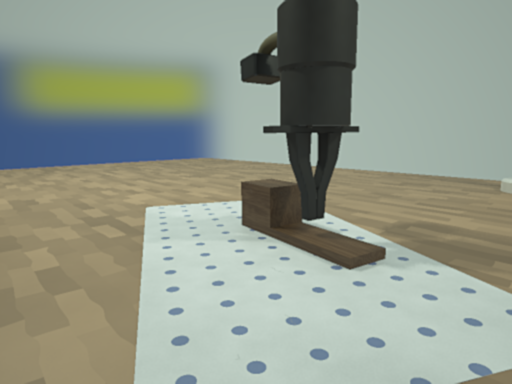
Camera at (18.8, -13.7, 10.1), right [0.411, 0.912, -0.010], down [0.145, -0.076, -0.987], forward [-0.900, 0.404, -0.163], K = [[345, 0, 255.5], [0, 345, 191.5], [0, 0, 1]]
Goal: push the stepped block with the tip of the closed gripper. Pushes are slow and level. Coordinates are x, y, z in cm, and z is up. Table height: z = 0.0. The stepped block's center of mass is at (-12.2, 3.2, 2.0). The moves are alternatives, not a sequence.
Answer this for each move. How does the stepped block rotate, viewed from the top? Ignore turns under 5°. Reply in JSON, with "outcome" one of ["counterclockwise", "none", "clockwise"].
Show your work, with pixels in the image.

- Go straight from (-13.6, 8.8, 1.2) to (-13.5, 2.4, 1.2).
Center of mass: (282, 213)
Path: (319, 212) to (269, 218)
Looking along the push, its line passes 1.3 cm right of the center of mass.
Pushing on the right turns it counterclockwise.
Answer: {"outcome": "counterclockwise"}

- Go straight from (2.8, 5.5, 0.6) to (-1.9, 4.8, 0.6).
Center of mass: (282, 213)
Path: (416, 273) to (361, 254)
The line of the push goes through the center of mass.
That leaves almost no lever to turn it.
Answer: {"outcome": "none"}

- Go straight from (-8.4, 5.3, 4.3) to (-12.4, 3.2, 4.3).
Center of mass: (282, 213)
Path: (320, 195) to (281, 191)
Looking along the push, its line passes 0.1 cm right of the center of mass.
That leaves almost no lever to turn it.
Answer: {"outcome": "none"}

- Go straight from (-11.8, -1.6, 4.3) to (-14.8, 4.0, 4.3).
Center of mass: (282, 213)
Path: (240, 196) to (276, 187)
Looking along the push, its line passes 1.9 cm left of the center of mass.
Pushing on the left turns it clockwise.
Answer: {"outcome": "clockwise"}

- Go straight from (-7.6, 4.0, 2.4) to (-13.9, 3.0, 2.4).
Center of mass: (282, 213)
Path: (313, 218) to (273, 207)
The line of the push goes through the center of mass.
That leaves almost no lever to turn it.
Answer: {"outcome": "none"}

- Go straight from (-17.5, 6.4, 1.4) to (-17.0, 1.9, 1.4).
Center of mass: (282, 213)
Path: (284, 206) to (252, 211)
Looking along the push, its line passes 4.9 cm right of the center of mass.
Pushing on the right turns it counterclockwise.
Answer: {"outcome": "counterclockwise"}

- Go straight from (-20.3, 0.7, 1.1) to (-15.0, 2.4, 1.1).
Center of mass: (282, 213)
Path: (232, 209) to (263, 216)
The line of the push goes through the center of mass.
That leaves almost no lever to turn it.
Answer: {"outcome": "none"}

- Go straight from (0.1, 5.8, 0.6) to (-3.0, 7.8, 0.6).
Center of mass: (282, 213)
Path: (389, 260) to (380, 245)
Looking along the push, its line passes 8.9 cm right of the center of mass.
Pushing on the right turns it counterclockwise.
Answer: {"outcome": "counterclockwise"}
